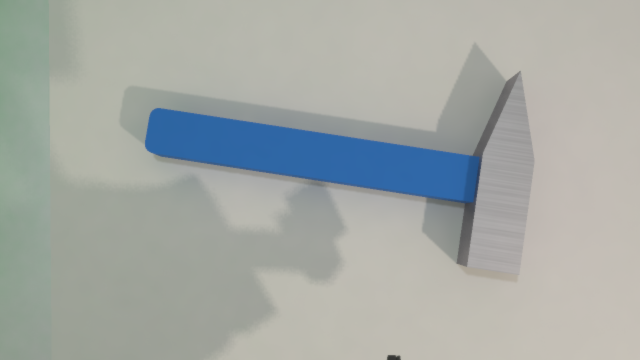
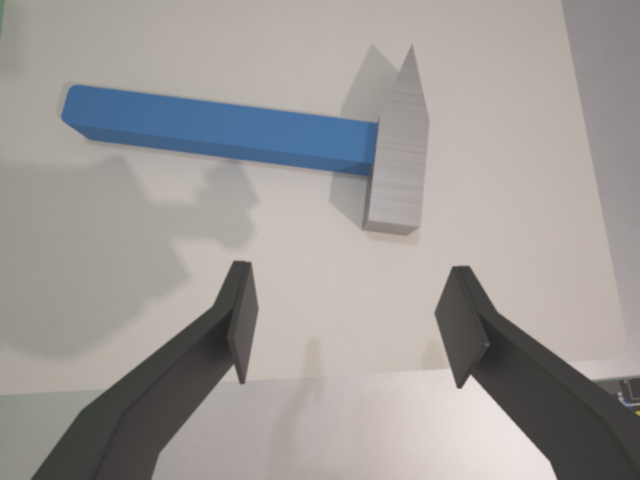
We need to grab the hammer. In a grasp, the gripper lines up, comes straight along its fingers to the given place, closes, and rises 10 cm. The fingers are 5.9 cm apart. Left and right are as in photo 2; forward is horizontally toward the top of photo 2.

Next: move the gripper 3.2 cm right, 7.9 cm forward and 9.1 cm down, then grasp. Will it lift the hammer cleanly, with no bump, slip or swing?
Yes.

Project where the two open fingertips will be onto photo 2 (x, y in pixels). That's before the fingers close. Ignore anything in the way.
(337, 161) and (432, 163)

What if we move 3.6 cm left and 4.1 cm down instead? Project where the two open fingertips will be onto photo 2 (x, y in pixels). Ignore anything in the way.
(188, 288) and (324, 291)

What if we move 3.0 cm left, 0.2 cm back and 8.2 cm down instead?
(227, 294) and (333, 296)

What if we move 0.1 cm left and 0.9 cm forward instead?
(254, 259) and (438, 263)

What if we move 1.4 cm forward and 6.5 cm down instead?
(279, 262) and (394, 265)
